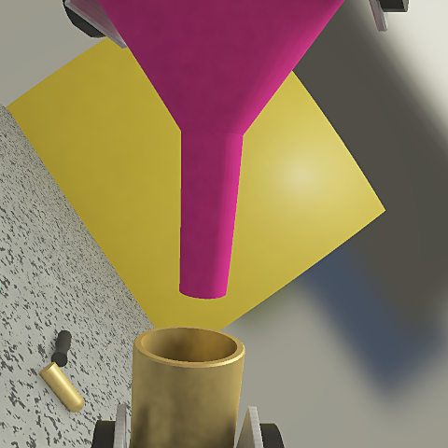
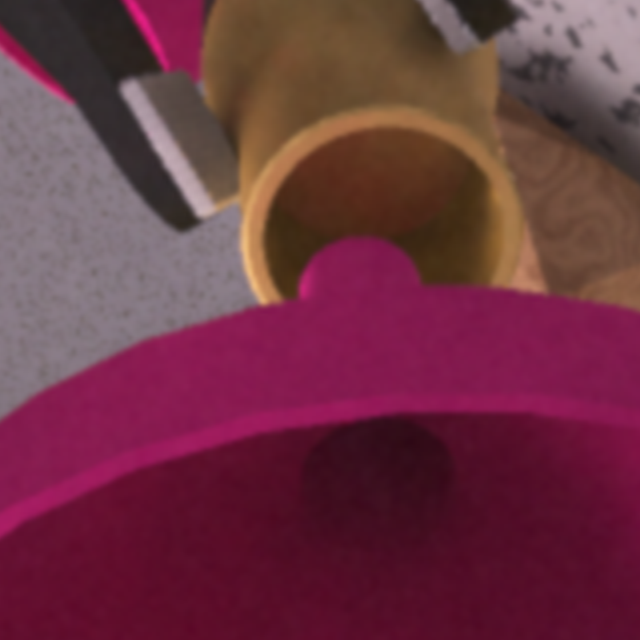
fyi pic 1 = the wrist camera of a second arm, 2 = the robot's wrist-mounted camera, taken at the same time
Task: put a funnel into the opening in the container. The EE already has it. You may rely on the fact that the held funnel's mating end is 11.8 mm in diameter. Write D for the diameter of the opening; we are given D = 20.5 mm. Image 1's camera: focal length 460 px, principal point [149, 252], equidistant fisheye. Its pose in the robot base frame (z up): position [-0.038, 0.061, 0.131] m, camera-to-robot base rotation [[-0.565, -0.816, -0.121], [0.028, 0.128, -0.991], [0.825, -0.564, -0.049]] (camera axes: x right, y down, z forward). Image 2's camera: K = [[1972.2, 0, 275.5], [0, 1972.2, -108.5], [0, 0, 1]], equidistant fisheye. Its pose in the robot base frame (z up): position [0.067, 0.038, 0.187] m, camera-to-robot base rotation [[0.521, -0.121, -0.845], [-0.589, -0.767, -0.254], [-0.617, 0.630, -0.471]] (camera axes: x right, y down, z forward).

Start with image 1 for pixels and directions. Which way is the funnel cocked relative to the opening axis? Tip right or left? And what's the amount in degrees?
Left, 1°
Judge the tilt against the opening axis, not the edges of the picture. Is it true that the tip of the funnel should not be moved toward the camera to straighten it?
No
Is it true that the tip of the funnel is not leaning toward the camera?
Yes
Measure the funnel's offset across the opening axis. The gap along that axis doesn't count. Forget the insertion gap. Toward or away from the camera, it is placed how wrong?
Too much toward the camera
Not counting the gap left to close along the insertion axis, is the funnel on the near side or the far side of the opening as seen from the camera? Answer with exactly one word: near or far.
near
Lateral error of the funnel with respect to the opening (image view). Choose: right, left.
Right
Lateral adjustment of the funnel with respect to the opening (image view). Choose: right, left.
Left
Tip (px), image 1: [202, 291]
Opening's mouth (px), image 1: [189, 343]
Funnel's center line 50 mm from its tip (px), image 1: [215, 38]
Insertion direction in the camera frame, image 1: [-0.04, 0.99, 0.16]
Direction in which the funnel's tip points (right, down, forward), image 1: [-0.04, 0.98, 0.22]
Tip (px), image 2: [360, 292]
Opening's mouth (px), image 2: [384, 239]
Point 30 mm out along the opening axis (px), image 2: [418, 414]
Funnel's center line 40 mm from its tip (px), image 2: [385, 558]
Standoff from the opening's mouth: 12.0 mm
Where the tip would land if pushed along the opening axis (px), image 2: [350, 230]
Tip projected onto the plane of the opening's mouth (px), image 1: [198, 347]
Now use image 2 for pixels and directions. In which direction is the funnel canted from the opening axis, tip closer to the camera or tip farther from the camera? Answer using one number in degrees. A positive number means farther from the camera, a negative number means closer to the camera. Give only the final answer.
3
